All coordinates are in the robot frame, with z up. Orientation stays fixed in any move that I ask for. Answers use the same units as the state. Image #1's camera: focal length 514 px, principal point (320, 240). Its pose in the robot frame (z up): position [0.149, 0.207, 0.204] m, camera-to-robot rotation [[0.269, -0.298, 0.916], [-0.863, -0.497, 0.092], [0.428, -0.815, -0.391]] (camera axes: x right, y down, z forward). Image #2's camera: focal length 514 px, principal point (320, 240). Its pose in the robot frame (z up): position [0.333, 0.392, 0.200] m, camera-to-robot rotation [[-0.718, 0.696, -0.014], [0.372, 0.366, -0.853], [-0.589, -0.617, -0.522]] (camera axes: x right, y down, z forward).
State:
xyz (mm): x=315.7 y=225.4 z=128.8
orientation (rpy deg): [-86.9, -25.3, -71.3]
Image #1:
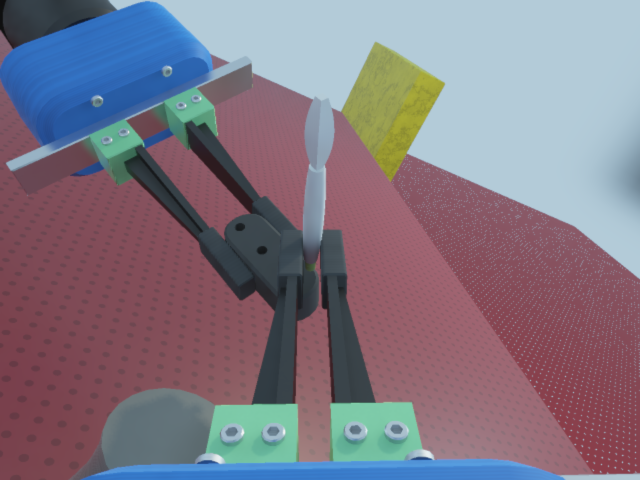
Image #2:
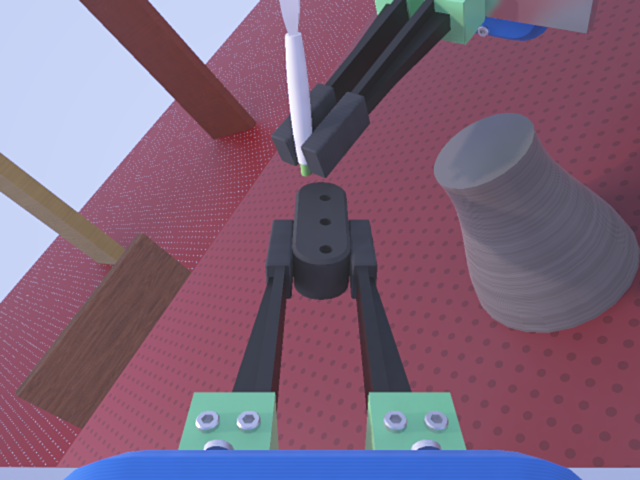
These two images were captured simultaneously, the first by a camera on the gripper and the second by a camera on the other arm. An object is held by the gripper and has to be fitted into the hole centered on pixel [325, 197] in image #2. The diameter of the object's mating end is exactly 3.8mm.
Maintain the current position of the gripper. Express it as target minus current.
x=0.0 y=0.0 z=0.0
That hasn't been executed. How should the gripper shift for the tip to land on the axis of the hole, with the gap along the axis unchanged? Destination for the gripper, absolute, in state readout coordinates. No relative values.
x=313.7 y=233.7 z=125.1
